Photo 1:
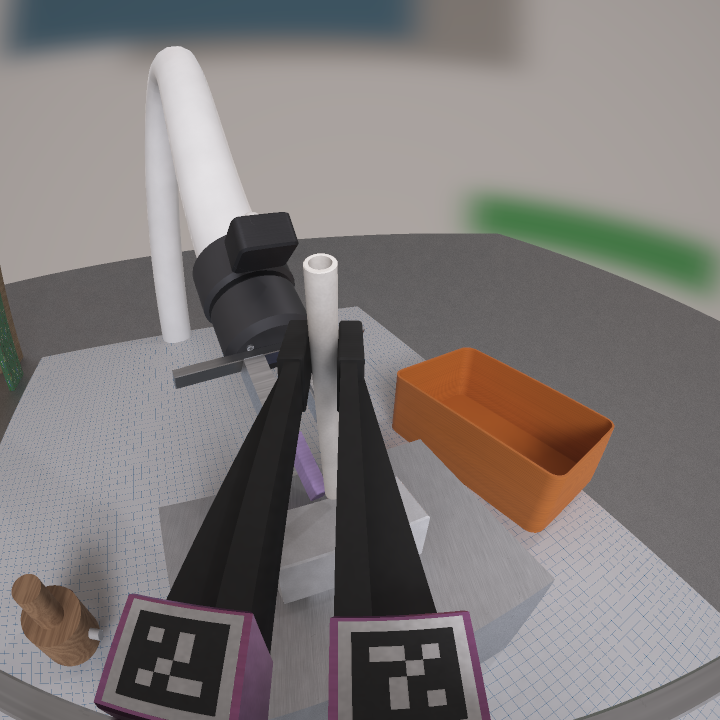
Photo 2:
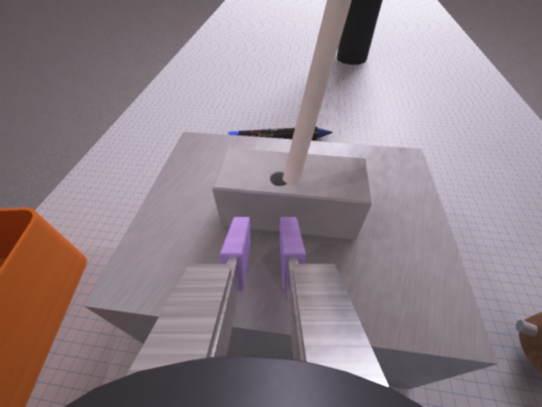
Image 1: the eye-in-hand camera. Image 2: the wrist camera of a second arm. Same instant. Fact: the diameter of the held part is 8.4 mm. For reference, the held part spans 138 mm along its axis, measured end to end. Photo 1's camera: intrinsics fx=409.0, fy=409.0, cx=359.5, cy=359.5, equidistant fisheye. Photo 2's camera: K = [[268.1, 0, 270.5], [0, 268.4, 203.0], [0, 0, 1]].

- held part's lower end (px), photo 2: (291, 180)
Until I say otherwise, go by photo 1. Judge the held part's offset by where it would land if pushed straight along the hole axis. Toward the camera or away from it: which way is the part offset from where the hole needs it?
Away
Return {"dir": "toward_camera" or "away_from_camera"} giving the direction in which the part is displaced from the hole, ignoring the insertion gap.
{"dir": "away_from_camera"}
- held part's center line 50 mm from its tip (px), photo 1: (329, 444)
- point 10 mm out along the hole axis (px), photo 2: (279, 164)
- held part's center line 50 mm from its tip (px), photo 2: (320, 68)
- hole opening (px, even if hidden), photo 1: (350, 507)
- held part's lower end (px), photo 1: (333, 492)
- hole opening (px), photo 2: (279, 178)
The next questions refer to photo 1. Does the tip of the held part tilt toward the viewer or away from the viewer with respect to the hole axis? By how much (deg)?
away, 21 degrees
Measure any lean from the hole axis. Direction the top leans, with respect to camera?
Toward the camera.
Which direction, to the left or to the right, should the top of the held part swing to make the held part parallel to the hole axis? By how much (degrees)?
right, 1 degree
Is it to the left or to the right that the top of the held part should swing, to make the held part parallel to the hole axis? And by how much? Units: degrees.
right, 1 degree
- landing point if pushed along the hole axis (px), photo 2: (290, 190)
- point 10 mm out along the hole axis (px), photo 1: (350, 494)
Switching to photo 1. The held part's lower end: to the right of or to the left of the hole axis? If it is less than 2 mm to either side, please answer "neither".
left
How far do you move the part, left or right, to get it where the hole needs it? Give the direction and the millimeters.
8.9 mm right
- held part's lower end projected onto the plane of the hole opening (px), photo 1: (333, 501)
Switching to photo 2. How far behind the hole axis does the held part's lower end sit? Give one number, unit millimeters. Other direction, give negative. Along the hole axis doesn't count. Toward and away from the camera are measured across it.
-7.9
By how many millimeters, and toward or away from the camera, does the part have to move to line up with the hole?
7.9 mm away from the camera.
